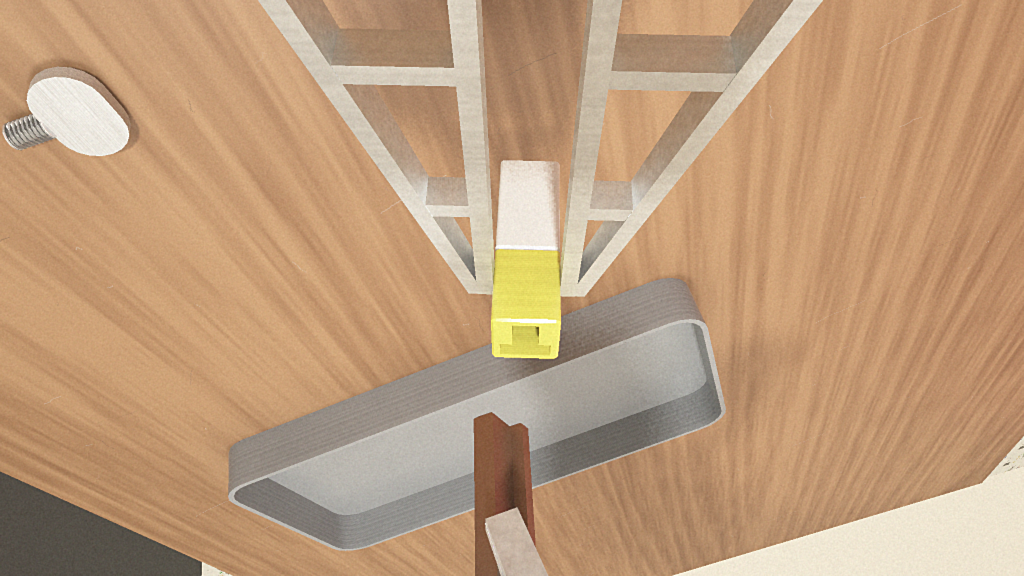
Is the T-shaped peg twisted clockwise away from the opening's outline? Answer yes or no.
No
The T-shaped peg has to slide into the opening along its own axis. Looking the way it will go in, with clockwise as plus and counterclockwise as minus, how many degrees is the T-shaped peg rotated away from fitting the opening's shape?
-30.0°
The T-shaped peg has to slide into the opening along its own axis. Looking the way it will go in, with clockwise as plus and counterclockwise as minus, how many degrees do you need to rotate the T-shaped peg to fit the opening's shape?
+30.0°
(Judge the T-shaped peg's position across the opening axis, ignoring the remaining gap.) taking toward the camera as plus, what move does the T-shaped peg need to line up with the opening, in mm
+2.7 mm
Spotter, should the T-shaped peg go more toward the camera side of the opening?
Yes
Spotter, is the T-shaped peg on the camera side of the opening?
No
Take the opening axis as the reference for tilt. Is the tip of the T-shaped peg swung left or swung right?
It's swung left.
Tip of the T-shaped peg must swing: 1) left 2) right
2
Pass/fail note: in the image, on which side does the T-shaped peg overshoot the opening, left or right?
Left
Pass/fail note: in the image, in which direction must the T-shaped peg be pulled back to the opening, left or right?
Right
